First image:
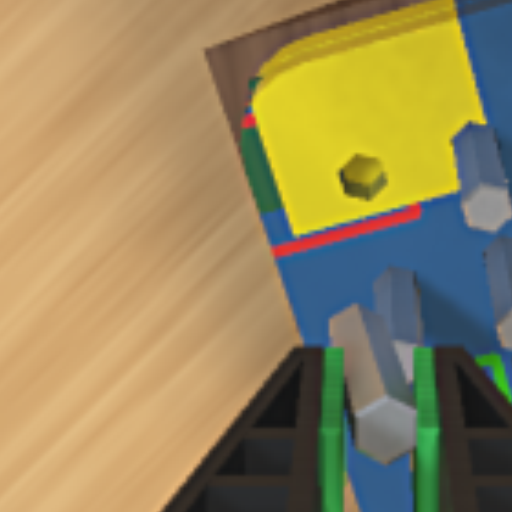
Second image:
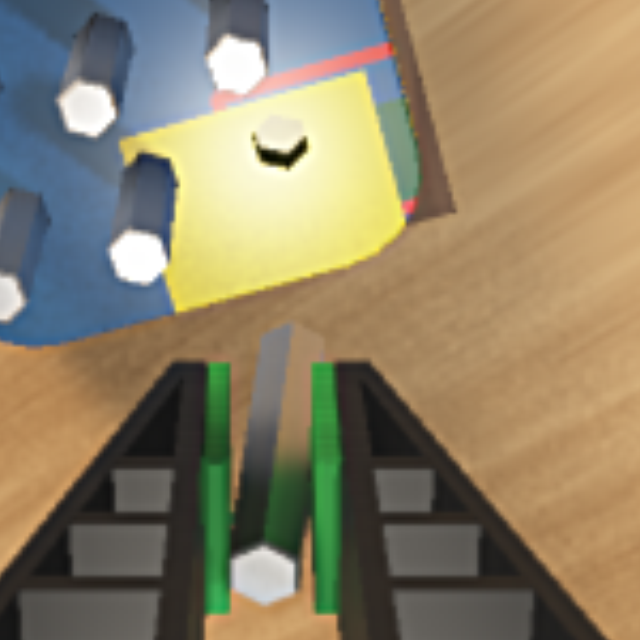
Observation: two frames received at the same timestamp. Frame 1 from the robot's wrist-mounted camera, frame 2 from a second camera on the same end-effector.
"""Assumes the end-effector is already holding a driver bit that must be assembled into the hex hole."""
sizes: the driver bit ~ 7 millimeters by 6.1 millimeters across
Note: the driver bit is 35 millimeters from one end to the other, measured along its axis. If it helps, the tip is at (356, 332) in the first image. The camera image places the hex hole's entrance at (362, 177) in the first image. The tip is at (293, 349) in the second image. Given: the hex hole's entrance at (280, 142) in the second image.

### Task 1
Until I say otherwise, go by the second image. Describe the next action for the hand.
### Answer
Swing the driver bit's rear end 5 degrees to the right and 8 degrees nearer to the camera, pivoting on its tip. Twist it 16 degrees anticlockwise, as seen from its rear end. Move the driver bit 0.001 m to the left and 0.002 m nearer to the camera. Then guide it straight in.
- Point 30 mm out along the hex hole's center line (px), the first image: (362, 252)
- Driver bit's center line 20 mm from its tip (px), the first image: (372, 383)
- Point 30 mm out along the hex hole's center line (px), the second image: (283, 227)
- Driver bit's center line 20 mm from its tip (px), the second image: (277, 468)
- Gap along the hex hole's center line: 0.060 m
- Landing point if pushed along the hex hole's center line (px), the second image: (285, 155)
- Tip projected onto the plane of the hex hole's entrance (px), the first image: (358, 166)
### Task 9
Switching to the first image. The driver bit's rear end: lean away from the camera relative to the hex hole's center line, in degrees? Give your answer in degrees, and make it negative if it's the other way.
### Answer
-8
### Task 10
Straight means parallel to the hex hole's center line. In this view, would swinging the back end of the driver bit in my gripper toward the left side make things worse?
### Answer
No
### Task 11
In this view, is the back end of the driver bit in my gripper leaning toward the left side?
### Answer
No
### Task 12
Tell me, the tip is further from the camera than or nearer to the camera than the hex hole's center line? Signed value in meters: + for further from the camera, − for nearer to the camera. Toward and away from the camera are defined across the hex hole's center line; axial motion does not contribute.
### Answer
-0.002
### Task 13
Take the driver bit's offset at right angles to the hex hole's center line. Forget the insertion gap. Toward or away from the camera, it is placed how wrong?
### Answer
Too much toward the camera
